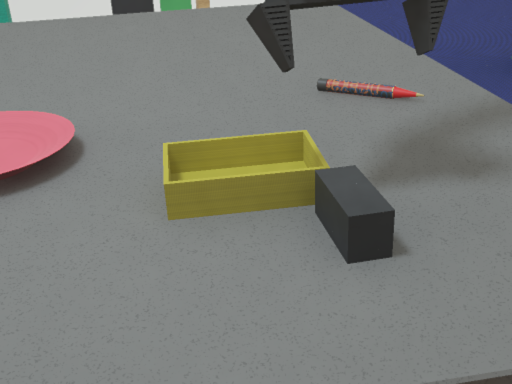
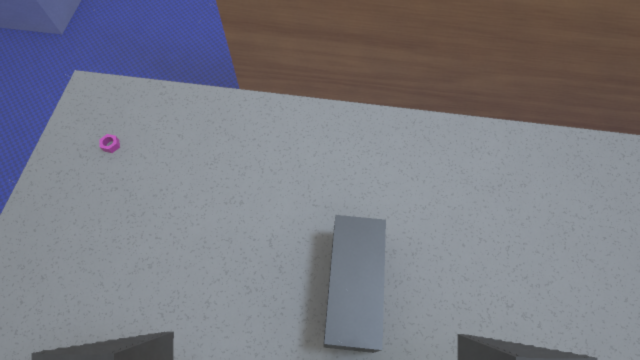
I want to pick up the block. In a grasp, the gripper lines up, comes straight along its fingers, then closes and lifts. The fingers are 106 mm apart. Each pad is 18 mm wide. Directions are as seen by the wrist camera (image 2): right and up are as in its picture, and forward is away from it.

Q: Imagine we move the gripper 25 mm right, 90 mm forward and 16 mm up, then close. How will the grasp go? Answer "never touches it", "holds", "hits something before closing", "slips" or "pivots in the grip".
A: never touches it

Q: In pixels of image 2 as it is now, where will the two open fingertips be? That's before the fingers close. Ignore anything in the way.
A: (270, 262) and (447, 264)

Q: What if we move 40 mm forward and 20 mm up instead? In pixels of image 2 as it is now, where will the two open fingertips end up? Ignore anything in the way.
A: (204, 275) and (428, 278)
